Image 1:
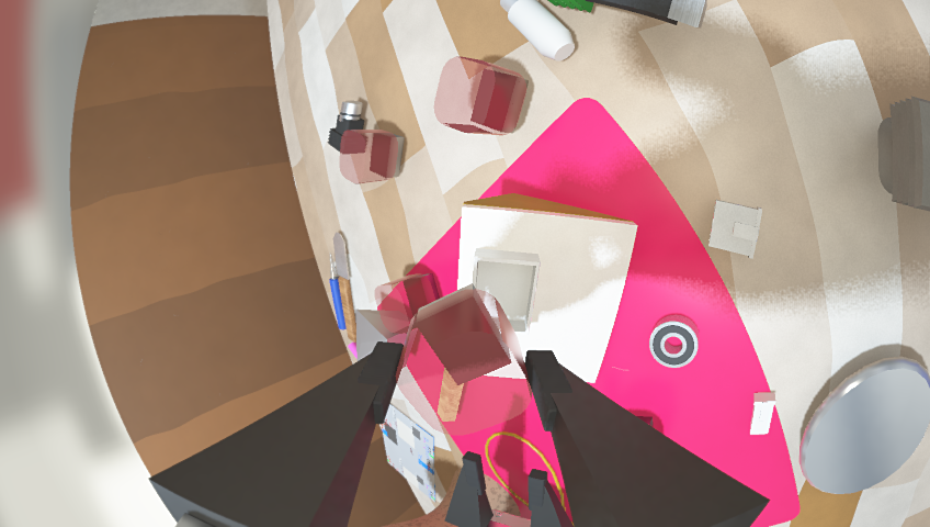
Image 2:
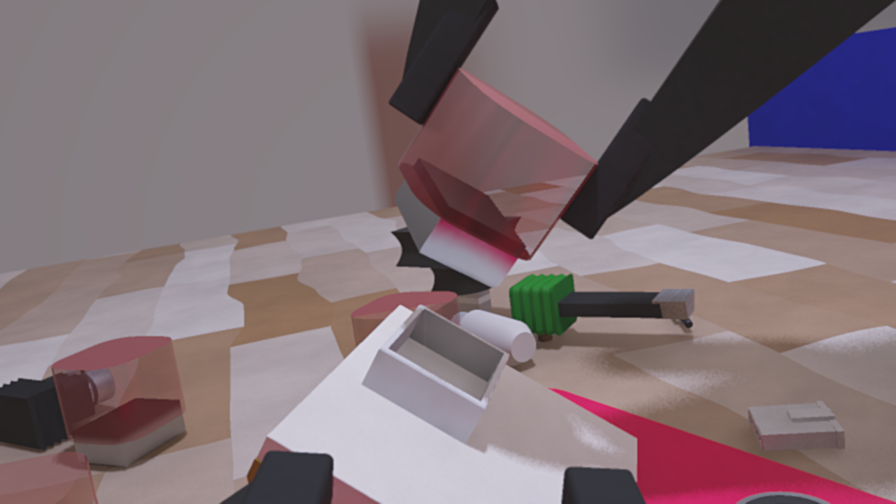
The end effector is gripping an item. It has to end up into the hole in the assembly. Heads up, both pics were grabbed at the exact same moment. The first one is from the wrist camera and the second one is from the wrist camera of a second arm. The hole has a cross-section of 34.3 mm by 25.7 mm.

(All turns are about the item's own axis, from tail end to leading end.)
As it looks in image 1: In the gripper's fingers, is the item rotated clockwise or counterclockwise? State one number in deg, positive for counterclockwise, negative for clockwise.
31
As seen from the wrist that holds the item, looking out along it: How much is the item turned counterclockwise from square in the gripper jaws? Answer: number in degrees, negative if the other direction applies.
31
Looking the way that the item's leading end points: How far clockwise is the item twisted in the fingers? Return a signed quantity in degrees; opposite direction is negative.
-31
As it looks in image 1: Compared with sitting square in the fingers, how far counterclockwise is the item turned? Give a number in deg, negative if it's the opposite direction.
31
